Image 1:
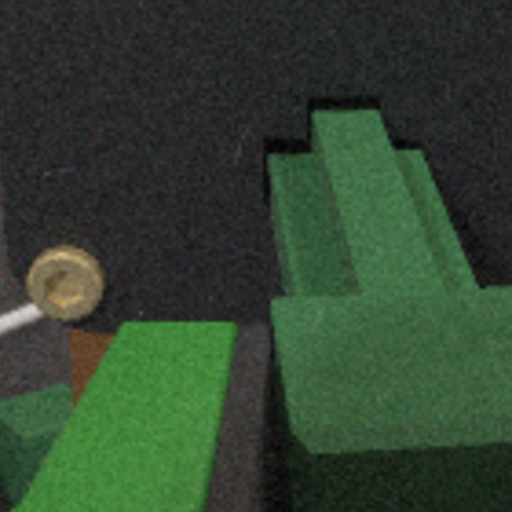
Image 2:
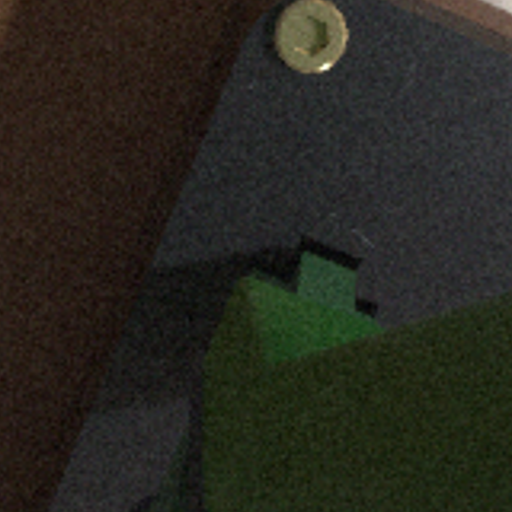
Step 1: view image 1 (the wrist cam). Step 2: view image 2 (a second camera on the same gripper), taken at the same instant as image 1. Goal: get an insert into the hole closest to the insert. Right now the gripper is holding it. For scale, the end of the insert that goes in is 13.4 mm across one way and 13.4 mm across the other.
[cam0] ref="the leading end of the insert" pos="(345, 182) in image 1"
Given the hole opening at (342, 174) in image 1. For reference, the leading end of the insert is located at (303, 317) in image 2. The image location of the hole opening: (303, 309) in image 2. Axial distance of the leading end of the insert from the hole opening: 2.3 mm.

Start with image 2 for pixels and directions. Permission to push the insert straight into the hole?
No. Tilt the insert's rear end 7.6 degrees right and 3.4 degrees to the near side, pivoting on its tip. Then slide it straight in.
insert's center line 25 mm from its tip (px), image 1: (382, 310)
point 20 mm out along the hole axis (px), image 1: (339, 253)
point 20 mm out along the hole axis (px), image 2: (318, 377)
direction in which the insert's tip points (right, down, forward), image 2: [0.12, -0.48, 0.87]
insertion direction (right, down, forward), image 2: [0.00, -0.40, 0.92]
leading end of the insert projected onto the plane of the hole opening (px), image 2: (302, 310)
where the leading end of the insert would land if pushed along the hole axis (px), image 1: (345, 174)

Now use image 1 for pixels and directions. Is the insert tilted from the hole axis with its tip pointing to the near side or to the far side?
near side

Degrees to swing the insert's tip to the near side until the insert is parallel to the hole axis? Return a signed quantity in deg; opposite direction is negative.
-4.1
